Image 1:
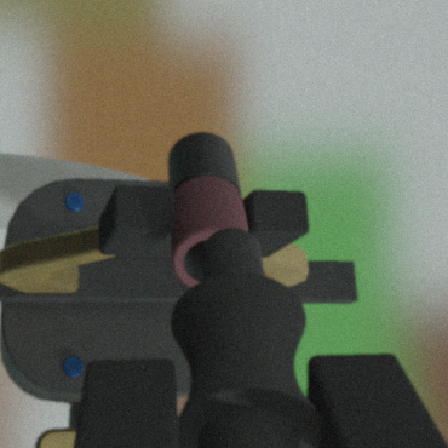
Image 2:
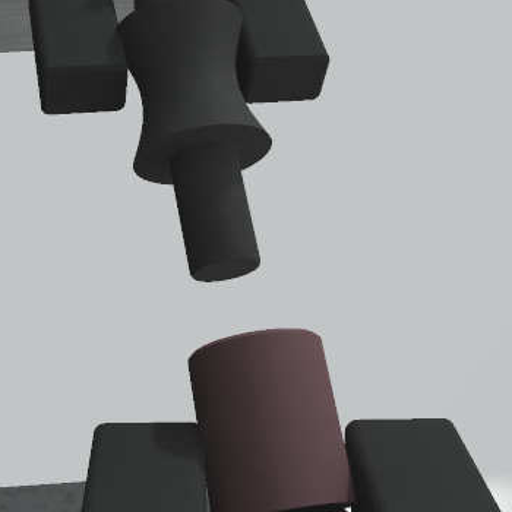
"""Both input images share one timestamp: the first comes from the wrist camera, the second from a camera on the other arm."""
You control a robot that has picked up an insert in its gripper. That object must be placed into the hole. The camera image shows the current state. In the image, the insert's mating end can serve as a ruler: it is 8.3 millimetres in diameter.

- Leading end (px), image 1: (231,249)
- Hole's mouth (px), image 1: (212,261)
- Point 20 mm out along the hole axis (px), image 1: (222,351)
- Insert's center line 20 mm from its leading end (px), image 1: (241,356)
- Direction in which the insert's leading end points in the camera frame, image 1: [0.03, -0.53, 0.84]
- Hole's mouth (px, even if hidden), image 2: (253,347)
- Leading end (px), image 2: (226,270)
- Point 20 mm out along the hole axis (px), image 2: (220,164)
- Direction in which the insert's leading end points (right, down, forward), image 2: [0.17, 0.90, -0.41]
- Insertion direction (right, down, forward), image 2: [0.14, 0.89, -0.44]
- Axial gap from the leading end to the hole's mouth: 12.2 mm
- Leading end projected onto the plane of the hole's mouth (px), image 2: (244,375)
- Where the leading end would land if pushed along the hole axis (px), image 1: (224,200)

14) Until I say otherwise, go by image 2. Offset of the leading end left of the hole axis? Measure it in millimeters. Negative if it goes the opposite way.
1.4

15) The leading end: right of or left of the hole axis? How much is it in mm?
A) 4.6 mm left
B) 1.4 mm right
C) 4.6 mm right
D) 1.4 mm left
D

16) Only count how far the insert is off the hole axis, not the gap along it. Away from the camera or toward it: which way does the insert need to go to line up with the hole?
toward

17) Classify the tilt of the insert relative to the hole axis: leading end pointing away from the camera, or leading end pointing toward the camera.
Away

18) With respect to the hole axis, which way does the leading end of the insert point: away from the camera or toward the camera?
Away

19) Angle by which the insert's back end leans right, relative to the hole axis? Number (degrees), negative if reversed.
-1
